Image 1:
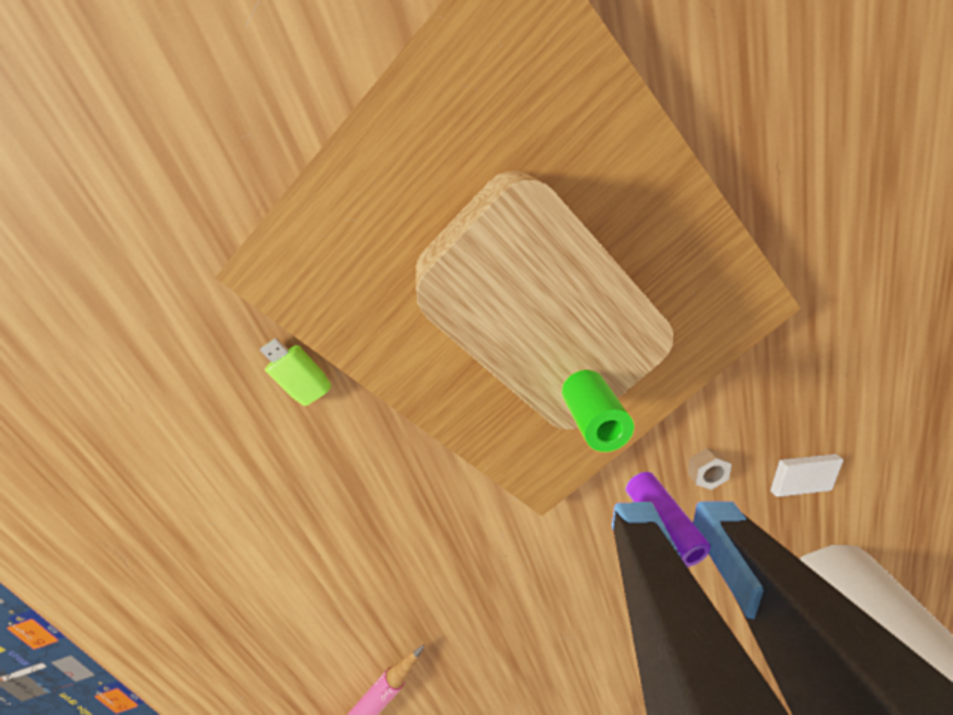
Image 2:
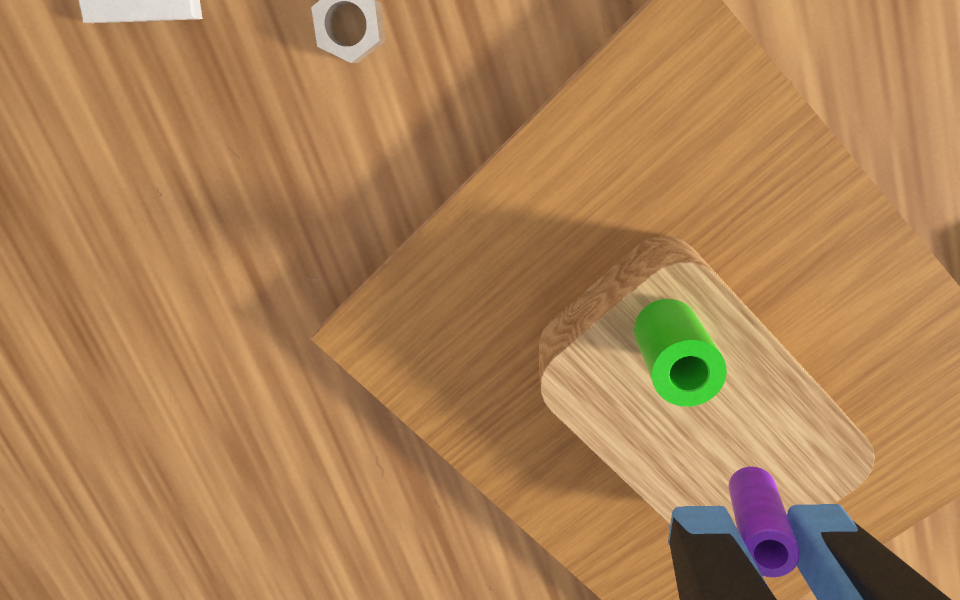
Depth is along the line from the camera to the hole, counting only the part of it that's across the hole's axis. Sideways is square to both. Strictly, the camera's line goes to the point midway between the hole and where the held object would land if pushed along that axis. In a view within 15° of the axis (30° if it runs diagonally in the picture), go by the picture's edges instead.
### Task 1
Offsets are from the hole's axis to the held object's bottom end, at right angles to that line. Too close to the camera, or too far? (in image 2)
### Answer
Too far.
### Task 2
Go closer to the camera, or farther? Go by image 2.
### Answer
Closer.
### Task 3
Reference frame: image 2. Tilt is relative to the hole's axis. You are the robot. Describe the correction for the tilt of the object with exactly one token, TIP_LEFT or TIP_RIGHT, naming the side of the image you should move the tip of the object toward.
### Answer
TIP_LEFT
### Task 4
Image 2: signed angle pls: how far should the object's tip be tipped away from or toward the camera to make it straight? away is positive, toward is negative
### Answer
-11°
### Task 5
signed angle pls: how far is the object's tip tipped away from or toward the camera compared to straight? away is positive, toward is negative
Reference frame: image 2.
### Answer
+11°
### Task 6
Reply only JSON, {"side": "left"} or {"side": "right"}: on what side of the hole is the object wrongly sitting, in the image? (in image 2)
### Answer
{"side": "right"}
